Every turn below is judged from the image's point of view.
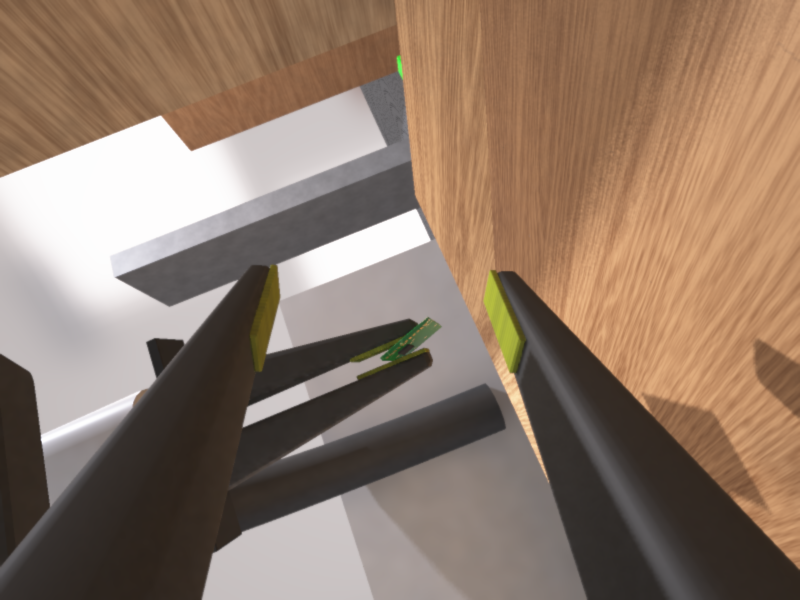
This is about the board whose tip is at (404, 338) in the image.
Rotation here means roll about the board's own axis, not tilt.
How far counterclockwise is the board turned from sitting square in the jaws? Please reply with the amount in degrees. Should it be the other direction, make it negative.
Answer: 17
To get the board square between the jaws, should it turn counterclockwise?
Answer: No
